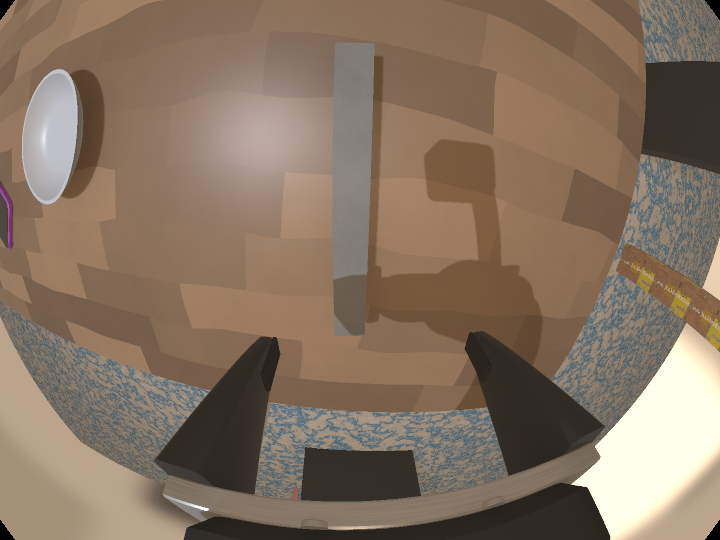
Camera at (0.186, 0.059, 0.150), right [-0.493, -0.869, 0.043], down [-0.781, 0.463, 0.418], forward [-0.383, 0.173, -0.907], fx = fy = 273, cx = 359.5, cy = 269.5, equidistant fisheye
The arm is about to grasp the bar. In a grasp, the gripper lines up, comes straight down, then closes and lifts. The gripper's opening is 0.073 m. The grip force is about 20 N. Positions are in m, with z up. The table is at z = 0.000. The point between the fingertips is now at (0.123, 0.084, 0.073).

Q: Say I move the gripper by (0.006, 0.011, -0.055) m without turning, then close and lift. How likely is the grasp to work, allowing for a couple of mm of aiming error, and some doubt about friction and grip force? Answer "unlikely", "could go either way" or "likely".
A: could go either way
